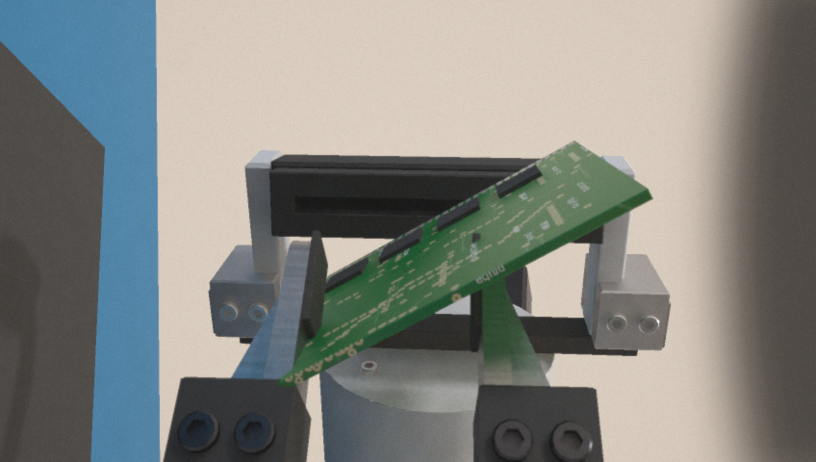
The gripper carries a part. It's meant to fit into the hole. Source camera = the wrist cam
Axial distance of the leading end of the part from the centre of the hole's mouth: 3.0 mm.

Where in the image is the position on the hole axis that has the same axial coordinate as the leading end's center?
[435, 210]

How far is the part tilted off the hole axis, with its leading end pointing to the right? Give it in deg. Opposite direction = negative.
1

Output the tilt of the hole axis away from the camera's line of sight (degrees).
11°

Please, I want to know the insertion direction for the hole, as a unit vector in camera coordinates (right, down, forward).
[0.06, -0.22, 0.97]

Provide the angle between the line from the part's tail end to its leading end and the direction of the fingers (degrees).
45°

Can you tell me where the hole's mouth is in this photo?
[435, 207]

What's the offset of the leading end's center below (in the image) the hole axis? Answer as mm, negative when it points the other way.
0.6

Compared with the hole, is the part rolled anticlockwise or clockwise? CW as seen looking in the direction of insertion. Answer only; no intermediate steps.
anticlockwise

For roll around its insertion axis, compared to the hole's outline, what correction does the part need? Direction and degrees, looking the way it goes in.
Clockwise 30°

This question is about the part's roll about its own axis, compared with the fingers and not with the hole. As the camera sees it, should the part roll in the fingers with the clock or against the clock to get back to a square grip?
with the clock

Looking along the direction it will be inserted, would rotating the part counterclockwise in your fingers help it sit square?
No

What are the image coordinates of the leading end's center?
[449, 212]

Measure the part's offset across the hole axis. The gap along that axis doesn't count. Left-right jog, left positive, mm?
3.2 mm

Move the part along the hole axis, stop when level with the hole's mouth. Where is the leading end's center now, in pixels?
[449, 210]

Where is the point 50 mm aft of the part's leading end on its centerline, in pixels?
[442, 271]

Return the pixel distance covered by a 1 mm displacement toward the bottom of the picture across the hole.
4.2
